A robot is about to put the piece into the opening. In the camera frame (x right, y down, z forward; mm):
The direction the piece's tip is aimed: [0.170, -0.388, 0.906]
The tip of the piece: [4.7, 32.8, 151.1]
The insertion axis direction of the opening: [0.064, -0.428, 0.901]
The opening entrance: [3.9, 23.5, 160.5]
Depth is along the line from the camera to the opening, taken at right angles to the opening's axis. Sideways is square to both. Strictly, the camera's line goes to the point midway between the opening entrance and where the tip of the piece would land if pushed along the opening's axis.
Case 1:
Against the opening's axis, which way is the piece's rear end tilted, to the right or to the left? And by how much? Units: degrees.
left, 6.2°
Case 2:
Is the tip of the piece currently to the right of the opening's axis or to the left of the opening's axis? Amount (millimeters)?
right, 1.7 mm
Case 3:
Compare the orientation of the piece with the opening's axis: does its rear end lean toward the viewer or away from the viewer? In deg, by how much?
toward, 2.0°
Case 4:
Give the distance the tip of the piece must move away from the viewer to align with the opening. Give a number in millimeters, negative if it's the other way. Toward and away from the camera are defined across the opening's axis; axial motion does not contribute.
-4.3
